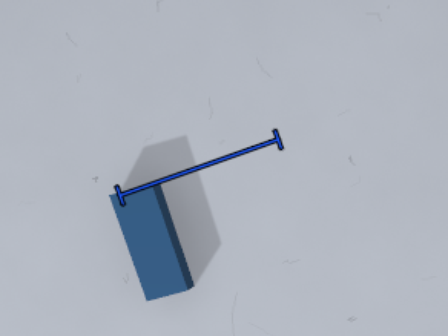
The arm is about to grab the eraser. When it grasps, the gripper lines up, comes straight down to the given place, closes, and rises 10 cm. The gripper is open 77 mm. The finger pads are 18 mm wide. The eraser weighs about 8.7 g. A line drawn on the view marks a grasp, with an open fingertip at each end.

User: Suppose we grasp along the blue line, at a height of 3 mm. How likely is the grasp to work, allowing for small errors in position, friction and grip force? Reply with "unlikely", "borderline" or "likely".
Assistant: unlikely
